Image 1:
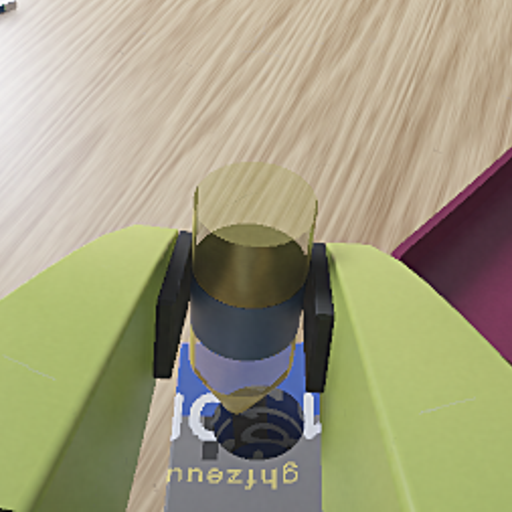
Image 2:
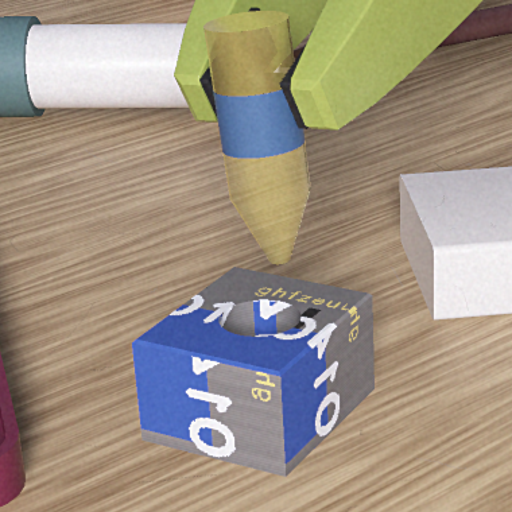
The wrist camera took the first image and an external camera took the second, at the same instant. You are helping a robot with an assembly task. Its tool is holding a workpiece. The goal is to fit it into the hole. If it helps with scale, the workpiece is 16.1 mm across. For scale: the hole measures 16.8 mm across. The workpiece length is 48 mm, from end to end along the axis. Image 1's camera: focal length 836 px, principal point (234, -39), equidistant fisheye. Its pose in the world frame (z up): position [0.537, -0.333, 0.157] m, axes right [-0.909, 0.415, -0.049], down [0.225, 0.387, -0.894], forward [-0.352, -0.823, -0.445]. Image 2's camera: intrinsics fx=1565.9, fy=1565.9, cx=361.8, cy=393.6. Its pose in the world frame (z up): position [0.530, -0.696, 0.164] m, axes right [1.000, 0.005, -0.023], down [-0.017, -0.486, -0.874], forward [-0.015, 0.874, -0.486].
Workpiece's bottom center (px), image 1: (236, 403)
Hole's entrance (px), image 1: (258, 421)
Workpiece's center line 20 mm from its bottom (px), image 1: (243, 334)
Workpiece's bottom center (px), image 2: (279, 260)
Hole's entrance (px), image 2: (259, 317)
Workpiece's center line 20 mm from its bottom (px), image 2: (266, 165)
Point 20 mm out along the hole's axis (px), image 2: (254, 227)
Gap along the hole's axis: 11.8 mm
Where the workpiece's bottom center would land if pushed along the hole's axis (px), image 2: (282, 313)
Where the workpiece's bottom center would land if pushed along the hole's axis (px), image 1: (239, 438)

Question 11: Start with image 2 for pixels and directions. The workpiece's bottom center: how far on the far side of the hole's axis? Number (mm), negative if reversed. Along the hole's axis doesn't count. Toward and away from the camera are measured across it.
1.4

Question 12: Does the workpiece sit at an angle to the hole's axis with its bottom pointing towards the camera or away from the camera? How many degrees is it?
3.3 degrees towards

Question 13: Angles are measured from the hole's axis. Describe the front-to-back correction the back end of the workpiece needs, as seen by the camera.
Leaning toward the camera

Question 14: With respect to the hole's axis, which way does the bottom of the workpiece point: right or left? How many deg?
4.7 degrees right

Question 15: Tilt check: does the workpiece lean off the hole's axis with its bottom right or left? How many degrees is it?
4.7 degrees right

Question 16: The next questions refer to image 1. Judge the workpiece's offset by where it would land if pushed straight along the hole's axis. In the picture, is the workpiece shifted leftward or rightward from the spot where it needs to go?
It's shifted leftward.

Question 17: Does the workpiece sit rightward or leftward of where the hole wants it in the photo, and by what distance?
Leftward, 3.6 mm
